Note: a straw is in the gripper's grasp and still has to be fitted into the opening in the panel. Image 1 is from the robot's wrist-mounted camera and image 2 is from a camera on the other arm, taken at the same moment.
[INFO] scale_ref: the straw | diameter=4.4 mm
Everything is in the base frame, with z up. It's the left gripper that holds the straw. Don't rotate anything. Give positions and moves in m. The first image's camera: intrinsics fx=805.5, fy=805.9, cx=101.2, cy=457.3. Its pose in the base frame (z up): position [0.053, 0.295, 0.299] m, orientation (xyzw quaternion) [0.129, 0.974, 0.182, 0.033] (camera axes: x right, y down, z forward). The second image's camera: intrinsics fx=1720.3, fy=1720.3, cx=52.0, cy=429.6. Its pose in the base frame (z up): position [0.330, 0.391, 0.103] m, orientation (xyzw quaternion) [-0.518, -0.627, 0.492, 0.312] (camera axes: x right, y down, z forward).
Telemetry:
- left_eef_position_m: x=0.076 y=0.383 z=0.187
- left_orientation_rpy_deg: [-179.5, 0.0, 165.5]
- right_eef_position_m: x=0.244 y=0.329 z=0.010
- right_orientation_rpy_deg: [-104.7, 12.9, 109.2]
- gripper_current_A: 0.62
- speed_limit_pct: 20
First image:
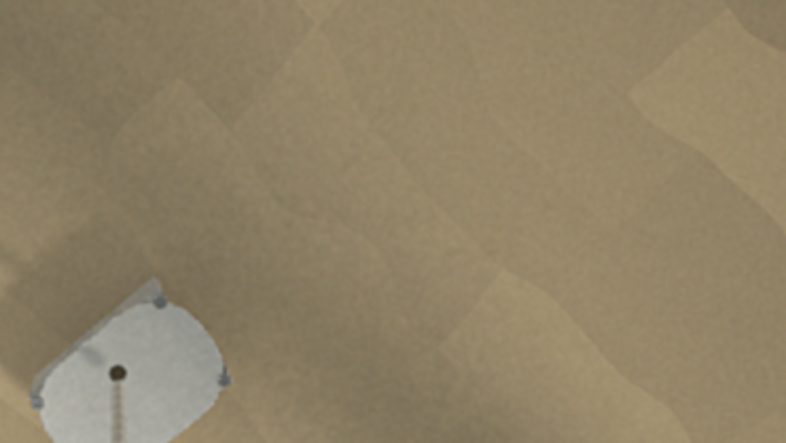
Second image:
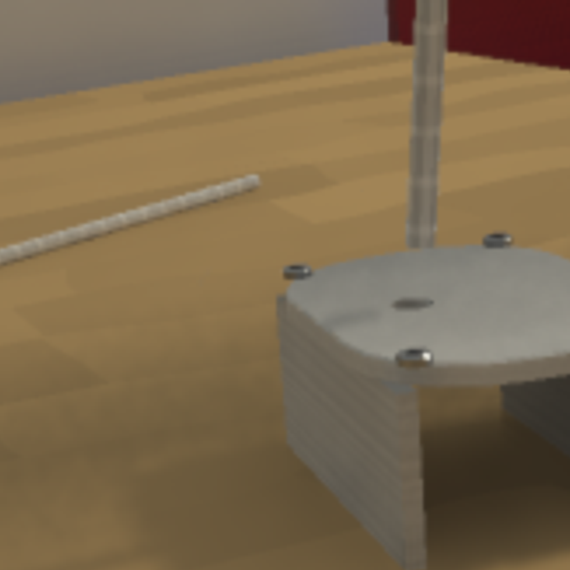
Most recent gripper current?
0.62 A
